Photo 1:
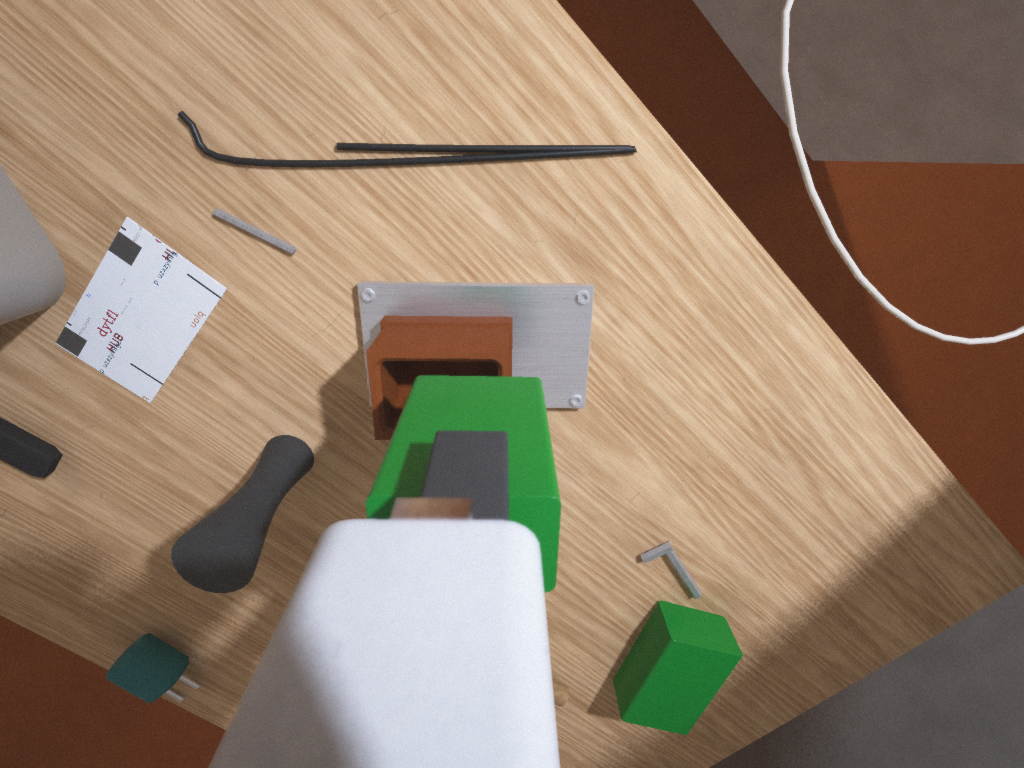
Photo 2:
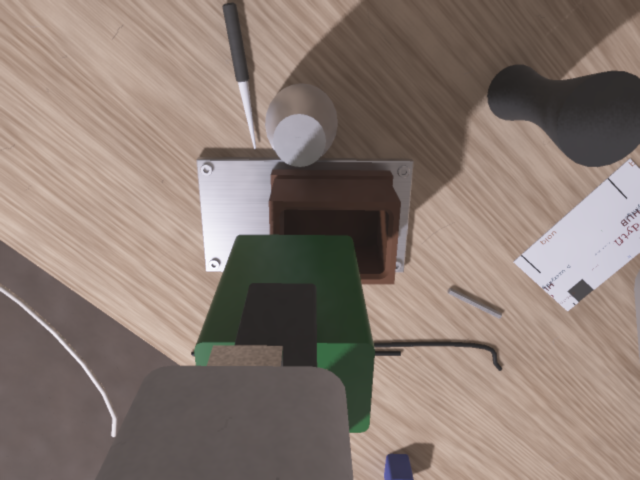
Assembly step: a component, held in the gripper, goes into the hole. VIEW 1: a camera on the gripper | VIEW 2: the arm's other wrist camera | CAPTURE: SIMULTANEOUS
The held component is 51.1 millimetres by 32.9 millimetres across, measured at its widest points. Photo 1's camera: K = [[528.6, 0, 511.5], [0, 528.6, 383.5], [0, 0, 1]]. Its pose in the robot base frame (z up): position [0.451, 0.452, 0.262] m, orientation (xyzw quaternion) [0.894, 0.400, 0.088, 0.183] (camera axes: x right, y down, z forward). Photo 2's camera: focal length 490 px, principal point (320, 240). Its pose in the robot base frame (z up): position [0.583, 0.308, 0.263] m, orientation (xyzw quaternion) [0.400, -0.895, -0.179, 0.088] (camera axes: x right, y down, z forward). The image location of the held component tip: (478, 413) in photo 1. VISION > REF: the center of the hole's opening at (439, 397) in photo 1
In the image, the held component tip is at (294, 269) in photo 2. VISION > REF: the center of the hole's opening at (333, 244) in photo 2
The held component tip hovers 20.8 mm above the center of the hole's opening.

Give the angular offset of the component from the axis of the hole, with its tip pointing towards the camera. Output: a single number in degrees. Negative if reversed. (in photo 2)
0
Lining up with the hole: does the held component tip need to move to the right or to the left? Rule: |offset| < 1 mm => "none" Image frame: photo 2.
Right
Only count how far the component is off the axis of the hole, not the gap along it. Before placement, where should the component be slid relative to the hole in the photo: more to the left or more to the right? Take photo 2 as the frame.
It should be slid more to the right.
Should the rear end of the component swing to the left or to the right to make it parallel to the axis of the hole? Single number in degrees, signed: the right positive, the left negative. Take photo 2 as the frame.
0
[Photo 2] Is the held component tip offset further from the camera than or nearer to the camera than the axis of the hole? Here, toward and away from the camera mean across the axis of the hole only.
Further
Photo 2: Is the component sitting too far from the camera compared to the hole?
Yes
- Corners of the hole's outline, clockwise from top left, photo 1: (378, 362), (497, 363), (497, 431), (384, 430)
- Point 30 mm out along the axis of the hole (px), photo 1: (431, 429)
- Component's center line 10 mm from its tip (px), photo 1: (477, 424)
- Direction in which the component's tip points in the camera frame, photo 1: [-0.01, -0.40, 0.92]
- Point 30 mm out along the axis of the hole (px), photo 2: (336, 272)
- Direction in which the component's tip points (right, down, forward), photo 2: [-0.02, -0.39, 0.92]
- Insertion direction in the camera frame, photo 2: [-0.01, -0.39, 0.92]
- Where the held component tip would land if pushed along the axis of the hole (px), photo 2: (295, 249)
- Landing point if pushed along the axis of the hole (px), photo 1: (480, 392)
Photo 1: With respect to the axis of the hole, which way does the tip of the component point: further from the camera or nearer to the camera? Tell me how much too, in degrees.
0°
